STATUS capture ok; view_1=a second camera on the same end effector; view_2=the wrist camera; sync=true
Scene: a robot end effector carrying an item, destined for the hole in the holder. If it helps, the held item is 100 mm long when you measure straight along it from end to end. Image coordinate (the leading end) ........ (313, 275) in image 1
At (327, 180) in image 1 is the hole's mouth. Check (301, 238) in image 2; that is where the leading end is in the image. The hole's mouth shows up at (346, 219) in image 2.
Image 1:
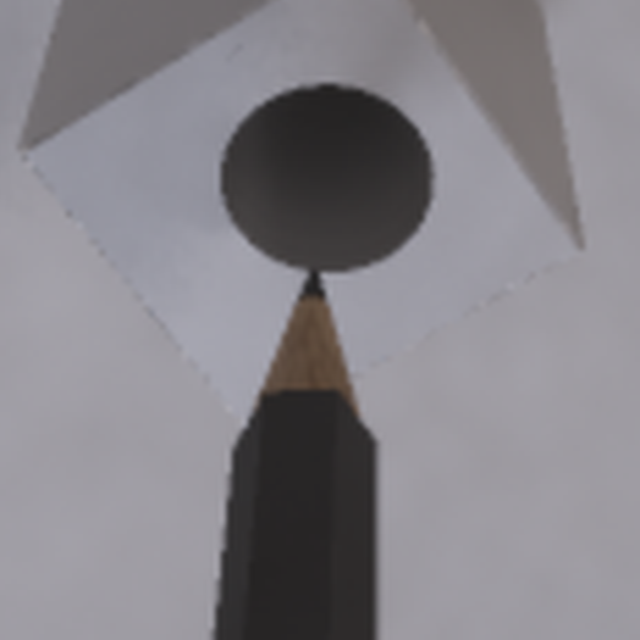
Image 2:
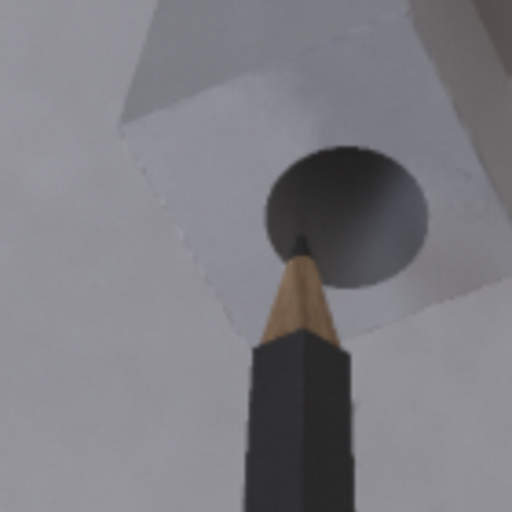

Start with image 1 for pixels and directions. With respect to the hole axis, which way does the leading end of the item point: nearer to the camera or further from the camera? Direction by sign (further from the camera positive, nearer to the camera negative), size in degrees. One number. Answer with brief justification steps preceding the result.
Leading end at (313, 275)
30 mm back along its center line: (301, 520)
If it were straight, that would be at (304, 537)
The difference has a component of 16.7 px nearer to the camera
At about 13.36 px/mm, that's 16.7 / 13.36 = 1.2 mm
Its tail end leans asin(1.2 / 30) = 2° that way, so its leading end points further from the camera
So: 2

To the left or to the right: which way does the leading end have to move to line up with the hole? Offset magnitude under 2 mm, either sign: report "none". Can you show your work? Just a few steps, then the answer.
Leading end at (313, 275), hole at (327, 180)
Gap along the axis ≈ 6.4 mm
Pushed straight in, it lands at (315, 230)
Its miss has a component of 10.4 px to the left
Scale that way ≈ 13.13 px/mm
Offset = 10.4 / 13.13 = 0.8 mm
So: none

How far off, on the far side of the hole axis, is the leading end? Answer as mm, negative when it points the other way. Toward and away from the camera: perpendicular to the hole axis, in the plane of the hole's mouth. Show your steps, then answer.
Image 1: leading end at (313, 275), hole at (327, 180)
Image 2: leading end at (301, 238), hole at (346, 219)
Let g be the gap along the axis, d the offset away from image 1's camera, and s the offset to the right in image 1
s ≈ -0.8 mm
In image 1 it looks 6.9 mm out along the axis: 0.49 g + 0.87 d = 6.9
In image 2 it looks 2.0 mm out along the axis: 0.51 g - 0.12 d + 0.85 s = 2.0
Solving: g = 6.3 mm, d = 4.4 mm
So: 4.4
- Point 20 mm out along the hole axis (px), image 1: (323, 328)
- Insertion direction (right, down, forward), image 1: [0.00, -0.40, 0.92]
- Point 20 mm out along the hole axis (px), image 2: (341, 334)
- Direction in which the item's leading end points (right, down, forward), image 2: [-0.04, -0.40, 0.91]
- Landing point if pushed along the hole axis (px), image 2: (304, 204)

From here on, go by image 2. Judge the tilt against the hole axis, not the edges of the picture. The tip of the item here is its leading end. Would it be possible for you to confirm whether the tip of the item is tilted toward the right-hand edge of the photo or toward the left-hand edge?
It is tilted toward the left-hand edge.

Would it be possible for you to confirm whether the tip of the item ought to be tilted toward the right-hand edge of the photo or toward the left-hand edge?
It ought to be tilted toward the right-hand edge.
